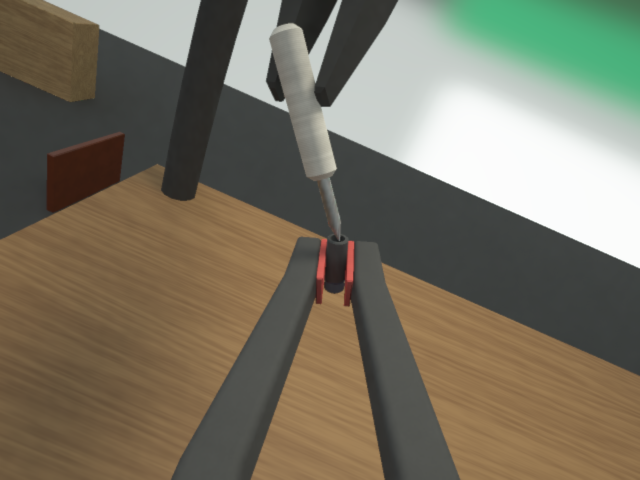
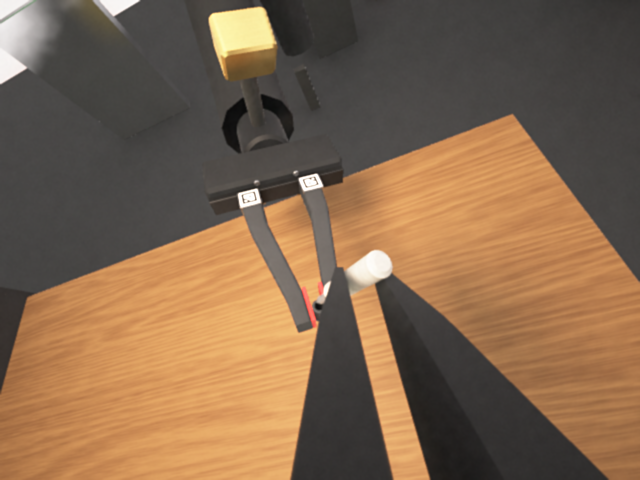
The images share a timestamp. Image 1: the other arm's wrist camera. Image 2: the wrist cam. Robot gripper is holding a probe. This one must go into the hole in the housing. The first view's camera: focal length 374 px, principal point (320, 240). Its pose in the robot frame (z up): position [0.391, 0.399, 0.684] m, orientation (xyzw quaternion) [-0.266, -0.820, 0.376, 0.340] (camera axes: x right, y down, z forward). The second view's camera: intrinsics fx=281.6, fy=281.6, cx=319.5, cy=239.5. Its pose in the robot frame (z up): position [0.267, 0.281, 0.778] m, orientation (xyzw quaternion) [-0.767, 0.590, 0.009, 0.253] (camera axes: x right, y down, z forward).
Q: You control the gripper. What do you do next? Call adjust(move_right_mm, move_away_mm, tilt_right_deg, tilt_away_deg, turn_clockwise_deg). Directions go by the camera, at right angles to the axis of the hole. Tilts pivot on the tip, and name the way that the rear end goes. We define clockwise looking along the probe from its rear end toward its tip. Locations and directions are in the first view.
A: adjust(-0.6, 2.4, 18, -11, 0)
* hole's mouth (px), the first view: (337, 238)
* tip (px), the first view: (339, 240)
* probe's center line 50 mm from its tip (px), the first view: (303, 104)
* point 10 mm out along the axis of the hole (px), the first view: (339, 214)
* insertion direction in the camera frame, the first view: [-0.04, 0.87, 0.49]
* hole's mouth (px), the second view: (319, 305)
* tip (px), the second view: (316, 302)
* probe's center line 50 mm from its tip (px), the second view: (354, 279)
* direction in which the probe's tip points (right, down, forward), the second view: [-0.34, 0.39, 0.86]
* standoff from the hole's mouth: 0.3 mm
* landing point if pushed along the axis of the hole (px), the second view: (316, 302)
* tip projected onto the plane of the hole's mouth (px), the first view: (339, 241)
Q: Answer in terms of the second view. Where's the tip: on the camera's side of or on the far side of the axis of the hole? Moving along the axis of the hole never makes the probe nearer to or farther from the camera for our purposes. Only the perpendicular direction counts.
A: far side
